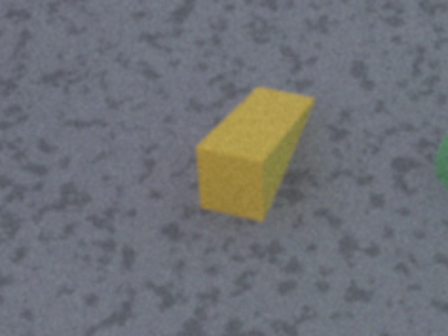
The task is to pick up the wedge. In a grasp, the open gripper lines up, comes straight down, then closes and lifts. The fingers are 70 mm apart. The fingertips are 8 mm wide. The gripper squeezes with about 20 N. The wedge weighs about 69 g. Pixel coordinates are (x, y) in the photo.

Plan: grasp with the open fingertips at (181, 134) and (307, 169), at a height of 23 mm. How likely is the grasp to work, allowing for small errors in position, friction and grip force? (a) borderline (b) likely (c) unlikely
b
